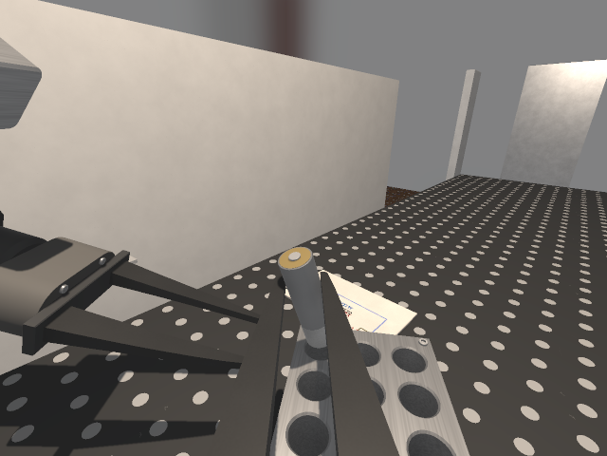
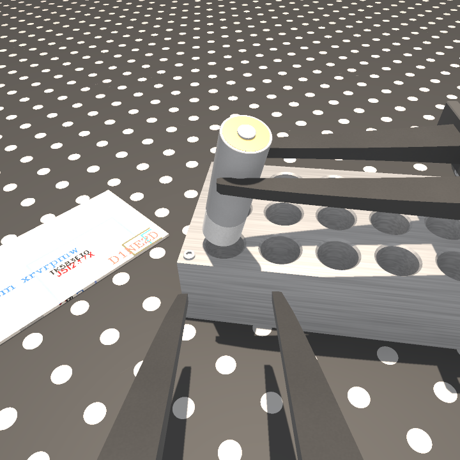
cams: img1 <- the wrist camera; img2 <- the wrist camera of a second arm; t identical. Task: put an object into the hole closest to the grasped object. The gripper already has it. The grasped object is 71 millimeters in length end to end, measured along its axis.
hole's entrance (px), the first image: (320, 347)
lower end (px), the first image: (320, 335)
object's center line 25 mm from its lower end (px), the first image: (312, 310)
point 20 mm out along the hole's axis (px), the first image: (321, 324)
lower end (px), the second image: (221, 229)
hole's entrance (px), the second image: (224, 243)
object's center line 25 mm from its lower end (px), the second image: (228, 201)
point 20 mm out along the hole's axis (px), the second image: (223, 215)
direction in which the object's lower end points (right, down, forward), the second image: [-0.15, 0.53, 0.83]
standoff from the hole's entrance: 10 mm
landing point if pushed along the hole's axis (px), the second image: (222, 243)
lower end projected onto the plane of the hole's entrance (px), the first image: (320, 346)

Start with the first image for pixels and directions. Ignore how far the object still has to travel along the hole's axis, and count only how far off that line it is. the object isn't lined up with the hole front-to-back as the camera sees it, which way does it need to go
forward, toward the camera

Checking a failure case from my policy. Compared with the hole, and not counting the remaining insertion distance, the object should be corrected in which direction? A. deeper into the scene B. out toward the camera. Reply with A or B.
B

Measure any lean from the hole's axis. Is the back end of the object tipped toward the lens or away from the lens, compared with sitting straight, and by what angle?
Toward the lens, 12°

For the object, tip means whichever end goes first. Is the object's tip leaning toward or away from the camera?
It's leaning away from the camera.

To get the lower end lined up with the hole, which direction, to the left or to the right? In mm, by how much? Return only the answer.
0 mm

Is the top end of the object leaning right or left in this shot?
Left.
